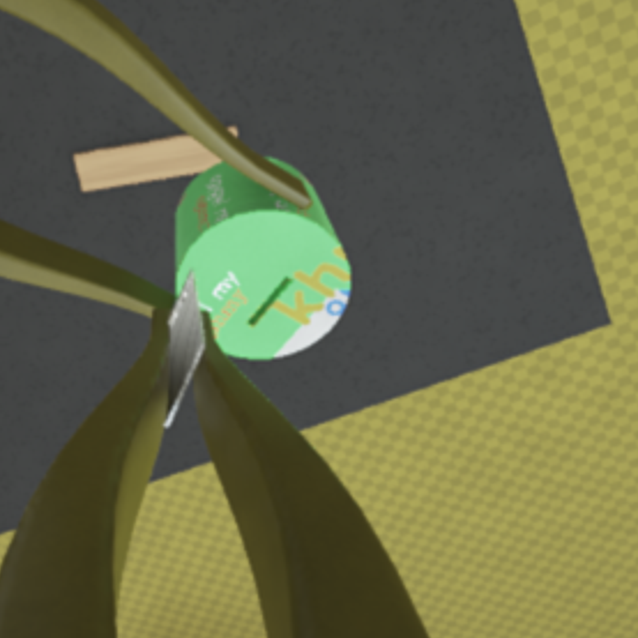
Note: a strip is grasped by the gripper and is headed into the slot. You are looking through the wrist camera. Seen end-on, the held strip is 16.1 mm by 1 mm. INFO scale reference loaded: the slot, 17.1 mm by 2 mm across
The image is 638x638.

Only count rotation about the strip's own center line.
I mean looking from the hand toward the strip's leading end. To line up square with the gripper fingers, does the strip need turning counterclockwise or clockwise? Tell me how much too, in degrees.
Counterclockwise, 21°
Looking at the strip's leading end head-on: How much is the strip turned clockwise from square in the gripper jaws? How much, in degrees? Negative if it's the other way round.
-21
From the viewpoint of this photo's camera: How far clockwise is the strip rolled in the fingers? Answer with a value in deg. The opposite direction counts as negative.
21
